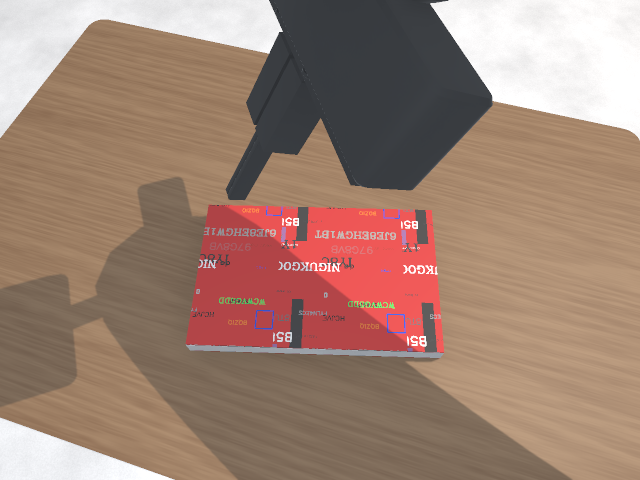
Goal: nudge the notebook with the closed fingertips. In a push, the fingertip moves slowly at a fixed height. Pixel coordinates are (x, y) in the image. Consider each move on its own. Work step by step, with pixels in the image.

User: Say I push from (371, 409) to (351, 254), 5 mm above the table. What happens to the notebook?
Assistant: Center of mass: (317, 276)
Looking along the push, its line passes 24 mm right of the center of mass.
Pushing on the right turns it counterclockwise.
Answer: It slides, and turns counterclockwise by about 35° (seen from above).

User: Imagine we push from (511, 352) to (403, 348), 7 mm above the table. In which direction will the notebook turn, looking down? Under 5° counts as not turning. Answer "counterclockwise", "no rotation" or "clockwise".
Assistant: Center of mass: (317, 276)
Looking along the push, its line passes 45 mm left of the center of mass.
Pushing on the left turns it clockwise.
Answer: clockwise
